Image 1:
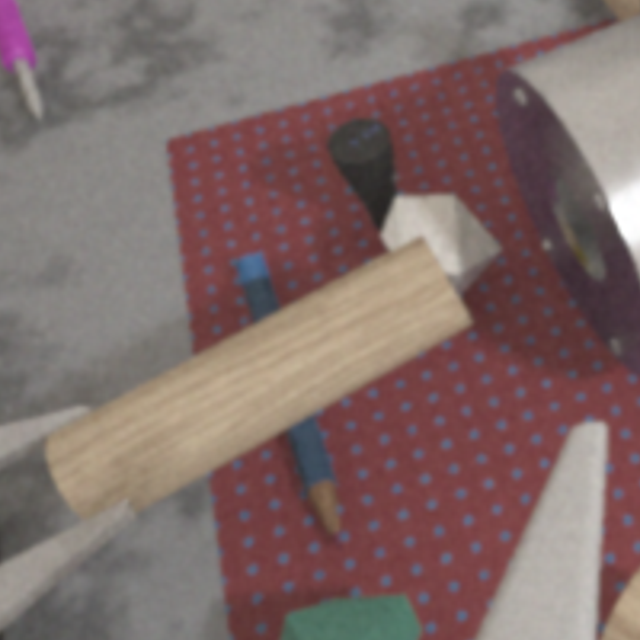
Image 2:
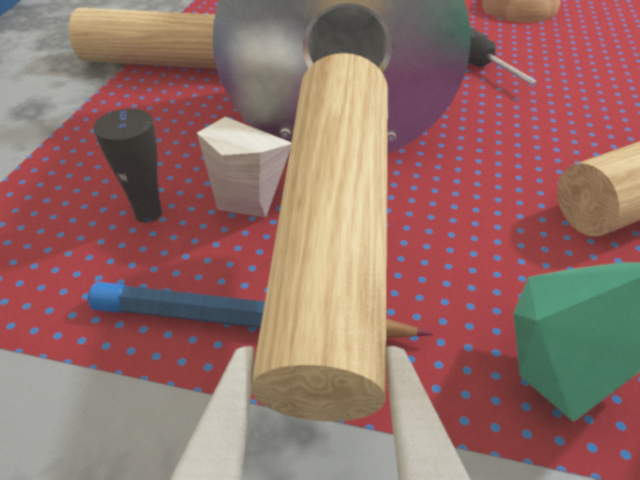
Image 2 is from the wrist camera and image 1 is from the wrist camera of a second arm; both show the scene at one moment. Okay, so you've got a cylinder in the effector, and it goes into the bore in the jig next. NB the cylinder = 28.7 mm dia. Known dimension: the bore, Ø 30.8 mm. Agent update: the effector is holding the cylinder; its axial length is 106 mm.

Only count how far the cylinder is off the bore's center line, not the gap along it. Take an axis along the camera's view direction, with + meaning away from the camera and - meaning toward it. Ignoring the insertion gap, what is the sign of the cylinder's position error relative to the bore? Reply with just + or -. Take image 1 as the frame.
-
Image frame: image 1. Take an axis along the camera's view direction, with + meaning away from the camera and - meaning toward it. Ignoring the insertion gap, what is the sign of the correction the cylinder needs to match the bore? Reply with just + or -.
+
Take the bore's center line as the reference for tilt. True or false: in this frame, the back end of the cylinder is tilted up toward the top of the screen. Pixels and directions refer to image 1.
False
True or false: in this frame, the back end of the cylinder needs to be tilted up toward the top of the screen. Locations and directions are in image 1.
True
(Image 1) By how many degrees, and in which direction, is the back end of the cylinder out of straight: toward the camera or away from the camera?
7°, away from the camera
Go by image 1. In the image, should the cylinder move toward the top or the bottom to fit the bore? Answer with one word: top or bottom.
bottom
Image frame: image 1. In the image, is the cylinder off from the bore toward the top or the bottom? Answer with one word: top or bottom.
top
